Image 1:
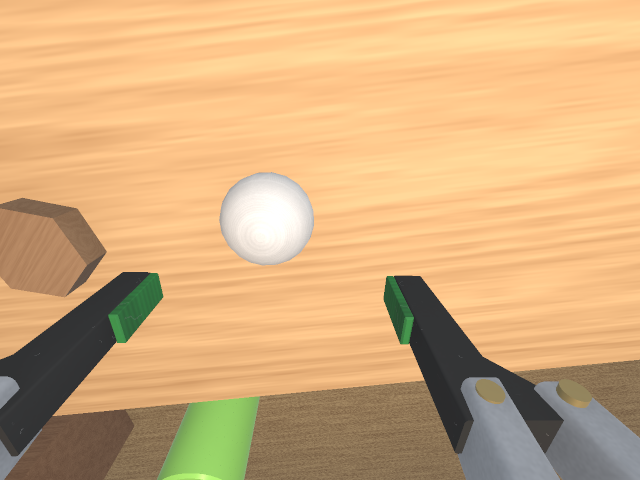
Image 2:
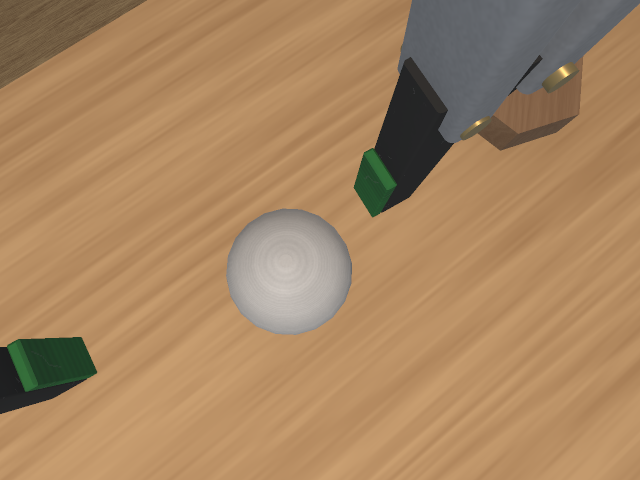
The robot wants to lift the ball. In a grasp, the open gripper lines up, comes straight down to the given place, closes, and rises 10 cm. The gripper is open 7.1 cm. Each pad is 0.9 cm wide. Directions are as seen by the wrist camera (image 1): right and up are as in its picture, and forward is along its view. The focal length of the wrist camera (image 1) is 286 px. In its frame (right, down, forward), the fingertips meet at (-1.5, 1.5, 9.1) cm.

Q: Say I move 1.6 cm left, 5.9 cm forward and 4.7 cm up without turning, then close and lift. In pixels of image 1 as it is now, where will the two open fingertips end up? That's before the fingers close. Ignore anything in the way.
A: (193, 178) and (328, 181)

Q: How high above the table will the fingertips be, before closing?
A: 3.2 cm

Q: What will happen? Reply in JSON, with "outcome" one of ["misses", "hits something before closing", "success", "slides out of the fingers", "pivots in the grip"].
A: {"outcome": "slides out of the fingers"}

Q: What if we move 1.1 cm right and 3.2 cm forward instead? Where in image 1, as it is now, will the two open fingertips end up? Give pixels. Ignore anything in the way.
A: (228, 273) and (392, 275)

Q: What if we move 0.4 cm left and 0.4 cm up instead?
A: (147, 271) and (371, 274)

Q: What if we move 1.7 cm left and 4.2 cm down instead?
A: (108, 417) and (332, 416)

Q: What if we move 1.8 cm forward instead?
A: (188, 277) and (373, 279)
